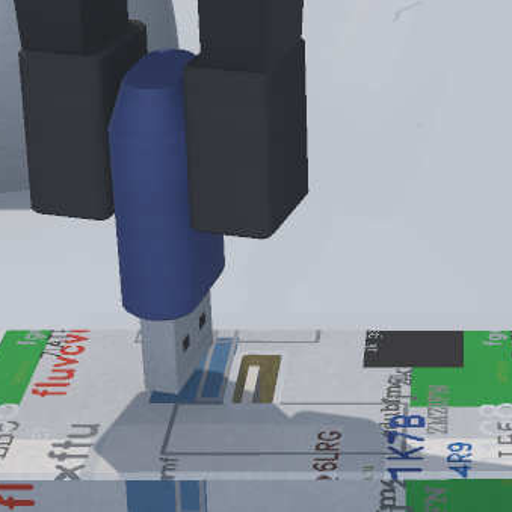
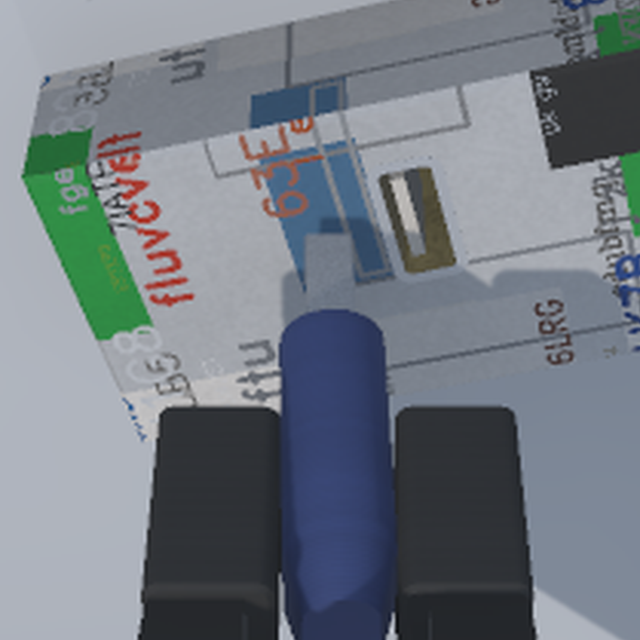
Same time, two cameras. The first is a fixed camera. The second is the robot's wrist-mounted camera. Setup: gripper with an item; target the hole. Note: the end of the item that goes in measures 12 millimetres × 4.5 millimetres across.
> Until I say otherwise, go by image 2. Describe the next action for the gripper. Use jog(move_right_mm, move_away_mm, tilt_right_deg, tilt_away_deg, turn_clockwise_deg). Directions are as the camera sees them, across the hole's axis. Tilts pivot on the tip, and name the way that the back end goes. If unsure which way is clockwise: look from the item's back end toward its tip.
jog(8.8, -4.2, -2, -5, -14)
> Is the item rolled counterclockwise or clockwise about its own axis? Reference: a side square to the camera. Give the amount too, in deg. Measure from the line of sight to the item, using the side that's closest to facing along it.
1° clockwise
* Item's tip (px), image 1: (179, 366)
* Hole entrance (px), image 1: (257, 378)
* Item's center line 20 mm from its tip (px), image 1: (171, 230)
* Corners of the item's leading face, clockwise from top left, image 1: (181, 338), (214, 343), (178, 395), (144, 390)
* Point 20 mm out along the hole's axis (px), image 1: (252, 238)
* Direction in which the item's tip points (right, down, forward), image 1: [-0.04, 0.90, 0.44]
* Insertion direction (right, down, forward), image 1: [-0.03, 0.93, 0.36]
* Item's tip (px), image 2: (328, 276)
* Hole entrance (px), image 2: (417, 221)
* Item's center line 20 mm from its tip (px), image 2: (334, 434)
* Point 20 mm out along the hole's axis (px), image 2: (425, 361)
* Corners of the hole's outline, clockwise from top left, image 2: (376, 175), (430, 164), (457, 265), (406, 275)
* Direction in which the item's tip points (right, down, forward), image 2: [-0.03, -0.73, 0.68]
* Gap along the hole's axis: 0.0030 m
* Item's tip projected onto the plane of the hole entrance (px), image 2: (328, 257)
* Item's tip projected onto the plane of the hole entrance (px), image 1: (180, 387)
